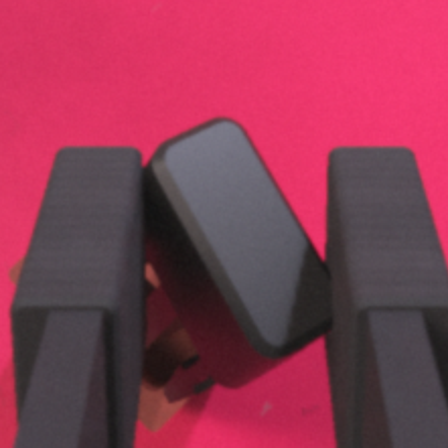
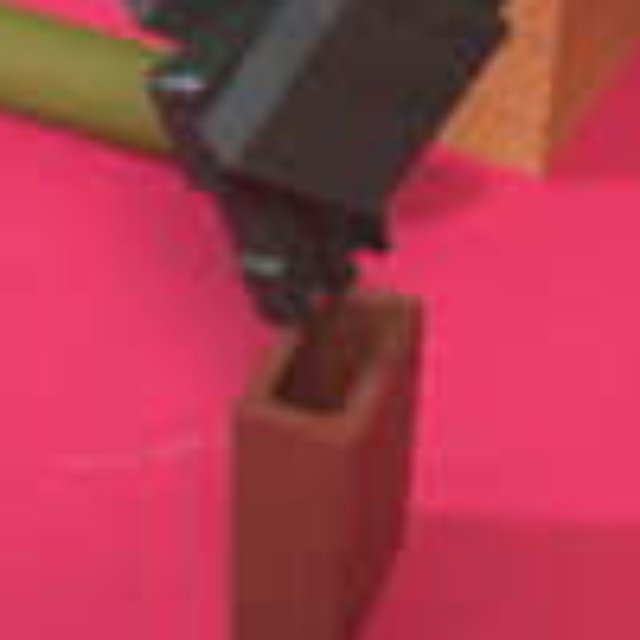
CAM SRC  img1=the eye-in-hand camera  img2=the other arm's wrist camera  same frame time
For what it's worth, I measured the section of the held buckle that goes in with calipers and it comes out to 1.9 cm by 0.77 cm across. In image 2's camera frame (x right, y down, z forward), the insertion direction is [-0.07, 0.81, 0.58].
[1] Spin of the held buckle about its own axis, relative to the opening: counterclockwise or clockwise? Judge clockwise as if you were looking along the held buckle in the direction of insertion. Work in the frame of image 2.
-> Clockwise

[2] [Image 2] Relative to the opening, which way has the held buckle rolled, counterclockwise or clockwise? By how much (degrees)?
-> 16° clockwise

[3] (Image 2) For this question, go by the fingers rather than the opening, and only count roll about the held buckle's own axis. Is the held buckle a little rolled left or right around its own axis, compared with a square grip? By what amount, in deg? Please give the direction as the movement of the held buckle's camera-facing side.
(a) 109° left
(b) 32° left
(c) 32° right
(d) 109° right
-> c

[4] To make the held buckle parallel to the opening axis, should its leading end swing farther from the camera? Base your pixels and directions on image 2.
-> Yes

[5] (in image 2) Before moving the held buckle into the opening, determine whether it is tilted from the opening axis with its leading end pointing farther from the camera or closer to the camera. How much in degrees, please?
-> 9° closer
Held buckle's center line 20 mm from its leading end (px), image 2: [275, 142]
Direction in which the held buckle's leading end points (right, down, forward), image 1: [-0.29, 0.49, 0.82]

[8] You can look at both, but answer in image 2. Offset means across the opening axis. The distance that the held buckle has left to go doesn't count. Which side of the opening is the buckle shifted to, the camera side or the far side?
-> The far side, 5 mm.

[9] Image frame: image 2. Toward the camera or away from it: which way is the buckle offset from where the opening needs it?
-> Away
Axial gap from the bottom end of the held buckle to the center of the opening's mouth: 6 mm
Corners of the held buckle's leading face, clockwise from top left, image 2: [261, 323], [346, 240], [395, 247], [310, 332]
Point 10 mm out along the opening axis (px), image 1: [115, 307]
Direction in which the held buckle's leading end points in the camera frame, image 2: [0.28, 0.86, 0.43]
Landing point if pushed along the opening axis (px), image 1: [164, 321]
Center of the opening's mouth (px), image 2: [332, 353]
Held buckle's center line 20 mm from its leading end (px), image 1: [207, 274]
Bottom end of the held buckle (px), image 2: [329, 285]

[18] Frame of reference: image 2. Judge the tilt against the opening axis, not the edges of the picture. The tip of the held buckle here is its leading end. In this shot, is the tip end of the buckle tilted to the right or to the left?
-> It's tilted to the right.

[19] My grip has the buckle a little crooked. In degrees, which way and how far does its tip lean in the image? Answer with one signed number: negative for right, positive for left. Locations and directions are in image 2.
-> -20°
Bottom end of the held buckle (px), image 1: [161, 321]
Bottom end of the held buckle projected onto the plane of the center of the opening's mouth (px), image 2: [327, 322]
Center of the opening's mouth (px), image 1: [122, 307]
